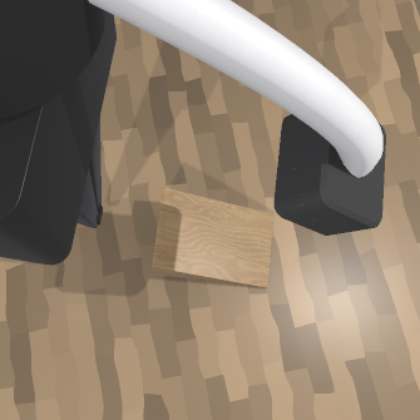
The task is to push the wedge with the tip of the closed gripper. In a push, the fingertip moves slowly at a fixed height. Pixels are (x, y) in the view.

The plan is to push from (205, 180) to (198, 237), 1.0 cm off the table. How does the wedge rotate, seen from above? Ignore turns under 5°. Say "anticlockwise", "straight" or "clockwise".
straight
